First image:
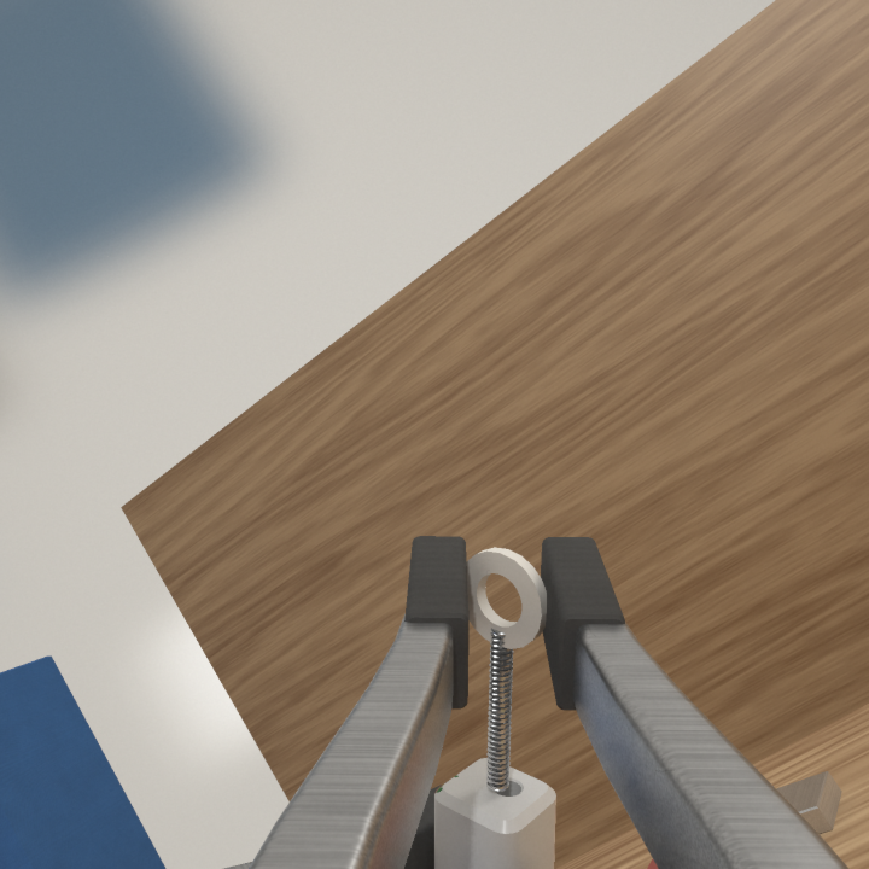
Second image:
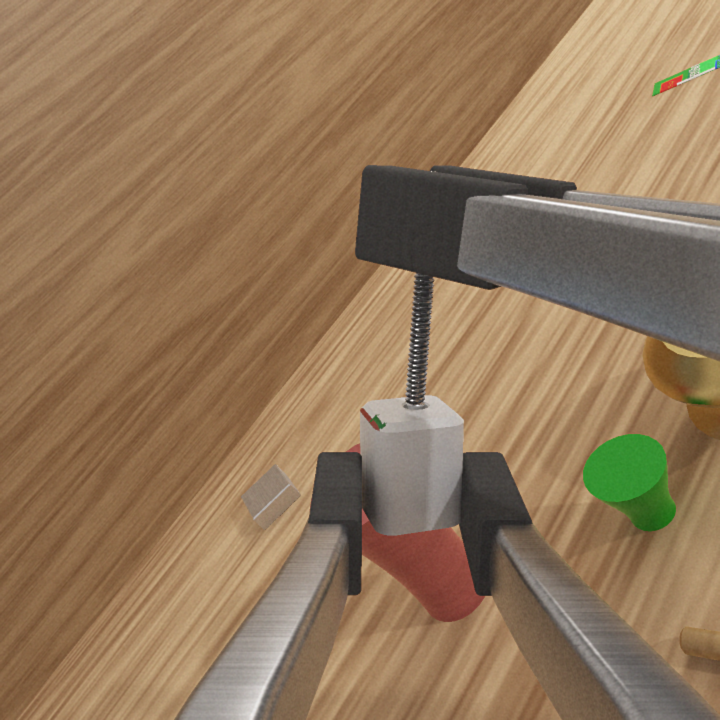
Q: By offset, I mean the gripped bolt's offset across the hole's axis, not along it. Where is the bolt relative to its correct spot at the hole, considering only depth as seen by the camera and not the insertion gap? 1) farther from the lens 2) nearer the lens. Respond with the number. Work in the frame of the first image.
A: 2

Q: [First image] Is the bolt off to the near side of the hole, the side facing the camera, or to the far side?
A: near

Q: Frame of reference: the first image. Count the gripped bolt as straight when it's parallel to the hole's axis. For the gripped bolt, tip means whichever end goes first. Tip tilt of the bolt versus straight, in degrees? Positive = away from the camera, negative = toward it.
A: +4°

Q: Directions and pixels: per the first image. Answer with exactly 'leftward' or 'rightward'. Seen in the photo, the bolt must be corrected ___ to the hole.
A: rightward

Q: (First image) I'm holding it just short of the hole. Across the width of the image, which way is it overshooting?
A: To the left.

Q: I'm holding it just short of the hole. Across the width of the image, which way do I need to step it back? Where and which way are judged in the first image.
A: To the right.
